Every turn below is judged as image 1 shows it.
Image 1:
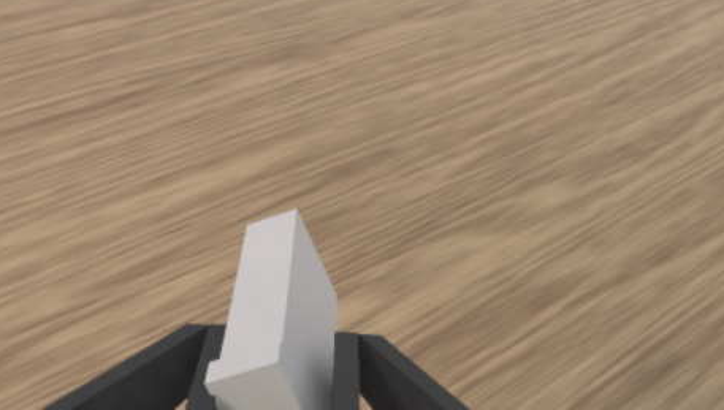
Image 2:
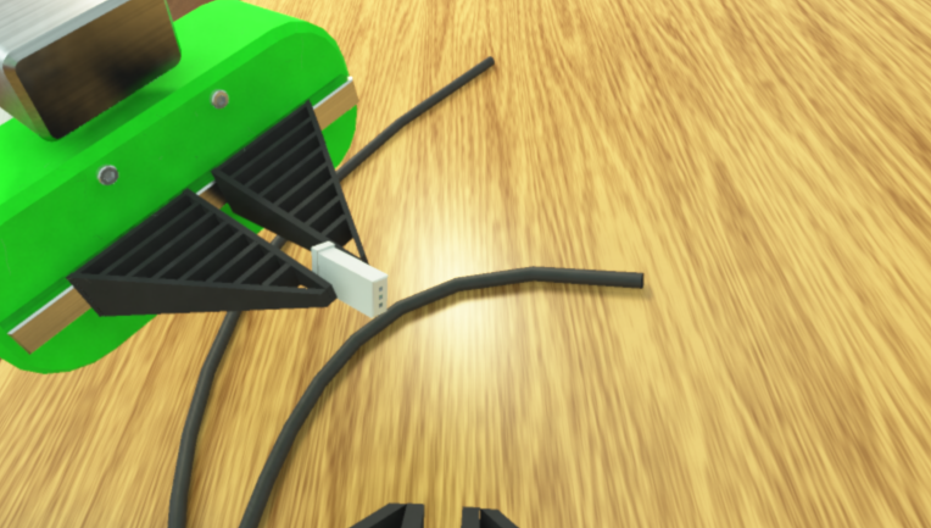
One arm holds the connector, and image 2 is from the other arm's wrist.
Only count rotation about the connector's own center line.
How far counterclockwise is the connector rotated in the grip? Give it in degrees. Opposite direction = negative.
+24
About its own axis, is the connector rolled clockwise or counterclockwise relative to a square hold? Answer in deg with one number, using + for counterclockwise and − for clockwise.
+24
